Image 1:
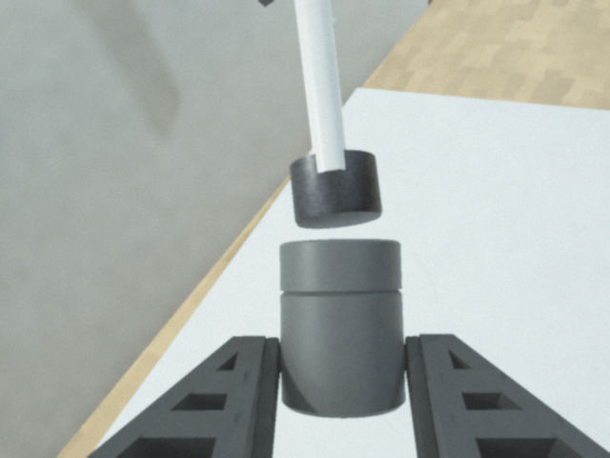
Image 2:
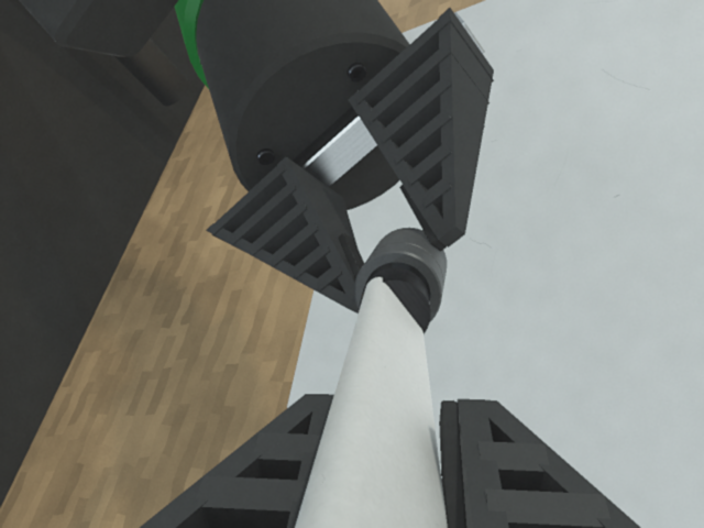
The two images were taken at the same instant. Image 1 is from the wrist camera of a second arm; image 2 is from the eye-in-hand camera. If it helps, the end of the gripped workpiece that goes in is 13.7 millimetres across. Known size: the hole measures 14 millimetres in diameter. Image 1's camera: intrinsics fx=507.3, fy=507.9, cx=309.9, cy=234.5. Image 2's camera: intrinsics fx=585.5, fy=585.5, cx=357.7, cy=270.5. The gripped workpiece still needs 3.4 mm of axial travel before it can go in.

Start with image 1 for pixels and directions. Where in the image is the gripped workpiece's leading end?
[339, 221]
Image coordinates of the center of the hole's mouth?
[339, 242]
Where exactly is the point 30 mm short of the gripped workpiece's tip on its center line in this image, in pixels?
[318, 41]
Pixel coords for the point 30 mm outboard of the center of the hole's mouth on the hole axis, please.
[335, 54]
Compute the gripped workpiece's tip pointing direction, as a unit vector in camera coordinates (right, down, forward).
[0.10, 0.98, -0.15]
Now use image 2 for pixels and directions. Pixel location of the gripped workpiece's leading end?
[395, 299]
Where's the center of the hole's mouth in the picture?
[397, 294]
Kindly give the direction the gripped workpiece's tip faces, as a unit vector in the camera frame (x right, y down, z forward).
[0.08, -0.27, 0.96]
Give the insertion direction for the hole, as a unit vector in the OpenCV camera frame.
[0.19, -0.28, 0.94]
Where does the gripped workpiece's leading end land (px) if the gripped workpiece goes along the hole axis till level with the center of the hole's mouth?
[397, 294]
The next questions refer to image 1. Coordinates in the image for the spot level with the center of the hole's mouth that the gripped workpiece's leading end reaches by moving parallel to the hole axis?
[339, 242]
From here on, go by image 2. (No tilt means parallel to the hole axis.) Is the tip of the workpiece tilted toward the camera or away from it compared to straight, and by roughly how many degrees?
Away from the camera, 3°
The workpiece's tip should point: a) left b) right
b
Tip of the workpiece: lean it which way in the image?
Right
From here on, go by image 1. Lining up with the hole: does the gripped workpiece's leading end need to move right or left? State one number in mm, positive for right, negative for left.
0
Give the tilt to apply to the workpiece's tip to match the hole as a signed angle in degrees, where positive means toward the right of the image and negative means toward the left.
-5°
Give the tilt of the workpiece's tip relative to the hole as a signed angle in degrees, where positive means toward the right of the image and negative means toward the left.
+5°
